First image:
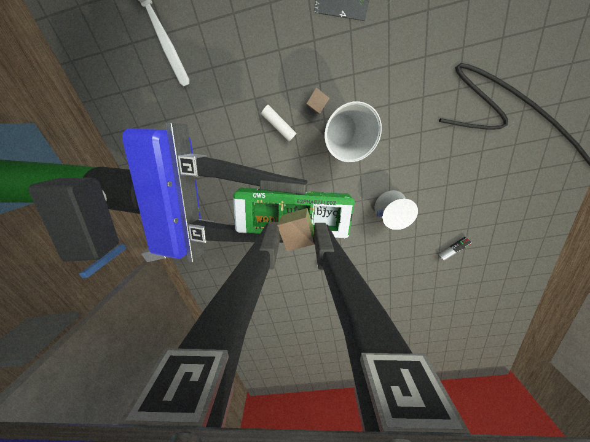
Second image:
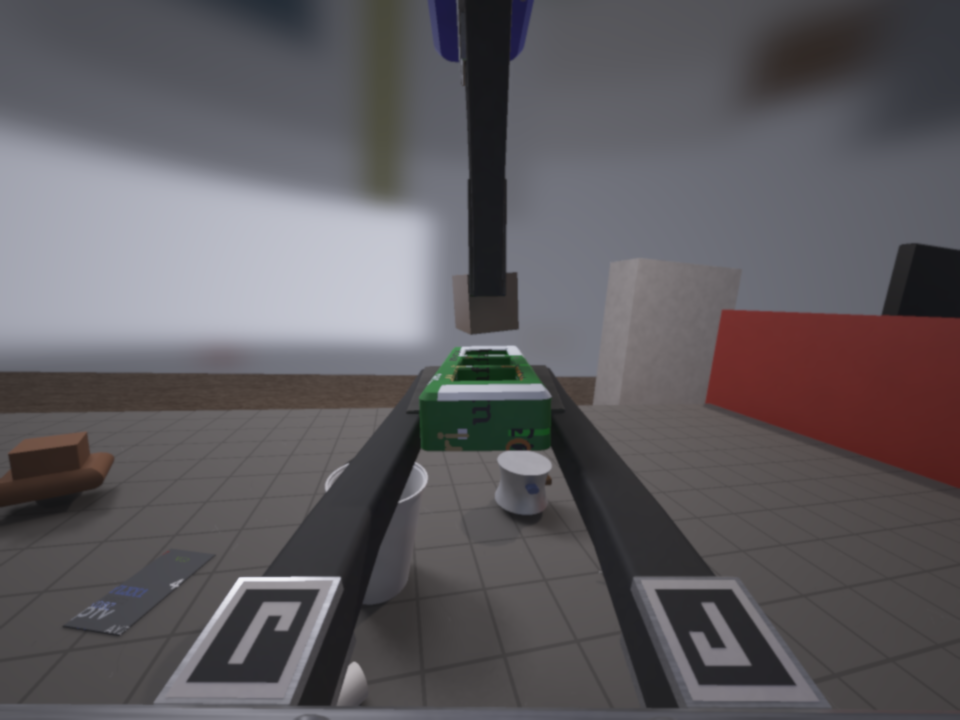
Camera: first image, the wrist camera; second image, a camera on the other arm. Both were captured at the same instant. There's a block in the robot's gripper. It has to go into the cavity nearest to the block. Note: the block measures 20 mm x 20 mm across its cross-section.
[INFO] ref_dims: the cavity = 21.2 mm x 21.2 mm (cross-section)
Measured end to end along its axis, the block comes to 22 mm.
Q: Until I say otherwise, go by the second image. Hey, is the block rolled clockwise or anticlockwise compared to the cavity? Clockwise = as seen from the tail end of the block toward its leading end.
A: Anticlockwise
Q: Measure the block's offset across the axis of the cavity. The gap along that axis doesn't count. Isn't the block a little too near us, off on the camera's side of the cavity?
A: No
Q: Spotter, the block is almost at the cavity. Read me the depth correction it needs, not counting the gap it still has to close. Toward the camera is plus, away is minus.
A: +2.1 mm
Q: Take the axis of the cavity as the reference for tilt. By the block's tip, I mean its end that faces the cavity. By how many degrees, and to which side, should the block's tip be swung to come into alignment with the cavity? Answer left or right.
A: 2 degrees, left
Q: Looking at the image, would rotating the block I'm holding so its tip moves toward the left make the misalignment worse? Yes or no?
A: No
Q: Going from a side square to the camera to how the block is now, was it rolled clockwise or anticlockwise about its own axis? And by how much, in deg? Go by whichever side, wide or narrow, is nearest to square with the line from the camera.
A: 21° anticlockwise
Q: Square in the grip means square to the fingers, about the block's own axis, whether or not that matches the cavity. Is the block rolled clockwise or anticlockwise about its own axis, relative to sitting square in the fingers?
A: Anticlockwise
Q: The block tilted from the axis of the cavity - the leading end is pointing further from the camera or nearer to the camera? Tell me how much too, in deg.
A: 4° further
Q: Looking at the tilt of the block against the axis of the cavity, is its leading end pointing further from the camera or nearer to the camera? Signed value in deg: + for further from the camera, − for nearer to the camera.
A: 4
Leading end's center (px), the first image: (298, 223)
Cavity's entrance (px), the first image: (295, 217)
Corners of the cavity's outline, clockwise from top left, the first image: (283, 204), (309, 205), (307, 229), (282, 228)
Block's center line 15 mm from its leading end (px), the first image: (296, 231)
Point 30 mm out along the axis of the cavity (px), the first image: (295, 233)
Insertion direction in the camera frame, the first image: [0.02, -0.38, 0.93]
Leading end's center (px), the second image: (485, 328)
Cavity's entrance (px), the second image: (486, 360)
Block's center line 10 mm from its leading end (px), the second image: (484, 304)
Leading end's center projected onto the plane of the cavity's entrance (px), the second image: (486, 359)
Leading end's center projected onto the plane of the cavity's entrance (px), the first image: (298, 217)
